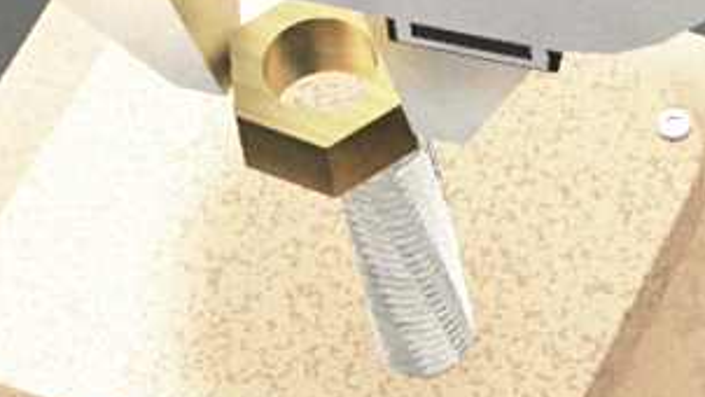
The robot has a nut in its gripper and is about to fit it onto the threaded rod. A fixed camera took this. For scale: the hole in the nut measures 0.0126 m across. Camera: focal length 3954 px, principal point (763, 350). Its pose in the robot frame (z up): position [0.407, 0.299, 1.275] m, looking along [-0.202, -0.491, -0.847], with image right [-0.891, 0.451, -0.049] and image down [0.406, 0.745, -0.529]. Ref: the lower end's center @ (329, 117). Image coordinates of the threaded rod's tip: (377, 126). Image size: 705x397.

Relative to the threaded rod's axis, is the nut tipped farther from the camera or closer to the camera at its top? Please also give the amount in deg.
1° closer

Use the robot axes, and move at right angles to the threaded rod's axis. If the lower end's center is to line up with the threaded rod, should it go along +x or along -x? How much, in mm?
4 mm -x

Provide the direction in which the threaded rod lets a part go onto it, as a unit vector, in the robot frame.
[0.00, 0.00, -1.00]

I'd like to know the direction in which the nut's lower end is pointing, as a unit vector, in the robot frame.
[0.03, -0.02, -1.00]

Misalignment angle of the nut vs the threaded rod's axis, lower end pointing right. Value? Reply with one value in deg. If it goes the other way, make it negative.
-2

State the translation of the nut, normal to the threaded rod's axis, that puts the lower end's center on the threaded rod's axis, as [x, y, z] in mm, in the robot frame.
[-4.3, 3.2, 0.0]

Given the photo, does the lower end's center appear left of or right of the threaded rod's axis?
Left

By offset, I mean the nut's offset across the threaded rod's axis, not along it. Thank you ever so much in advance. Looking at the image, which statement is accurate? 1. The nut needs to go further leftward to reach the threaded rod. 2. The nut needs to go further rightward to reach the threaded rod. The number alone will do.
2

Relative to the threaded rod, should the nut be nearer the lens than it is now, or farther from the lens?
Nearer

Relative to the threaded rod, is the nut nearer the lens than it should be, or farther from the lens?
Farther

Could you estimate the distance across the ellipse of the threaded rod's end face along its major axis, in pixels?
104

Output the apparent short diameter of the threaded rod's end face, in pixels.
84

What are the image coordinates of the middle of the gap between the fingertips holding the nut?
(329, 93)

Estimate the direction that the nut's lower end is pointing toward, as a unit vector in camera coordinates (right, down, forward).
[0.01, 0.52, 0.85]

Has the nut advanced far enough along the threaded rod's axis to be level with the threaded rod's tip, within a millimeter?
Yes

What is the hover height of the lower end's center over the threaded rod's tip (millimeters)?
1

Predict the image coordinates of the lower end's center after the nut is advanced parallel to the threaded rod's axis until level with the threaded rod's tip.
(330, 120)

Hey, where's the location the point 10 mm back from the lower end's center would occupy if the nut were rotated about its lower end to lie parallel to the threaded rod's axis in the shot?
(316, 64)

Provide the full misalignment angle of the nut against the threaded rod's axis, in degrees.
2
